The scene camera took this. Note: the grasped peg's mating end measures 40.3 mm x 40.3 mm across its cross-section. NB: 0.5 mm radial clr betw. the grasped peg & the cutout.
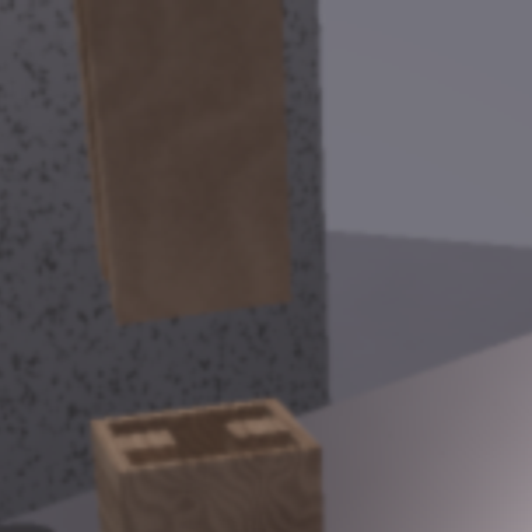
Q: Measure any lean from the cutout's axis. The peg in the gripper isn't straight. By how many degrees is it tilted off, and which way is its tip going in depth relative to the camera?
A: 11°, tip away from the camera
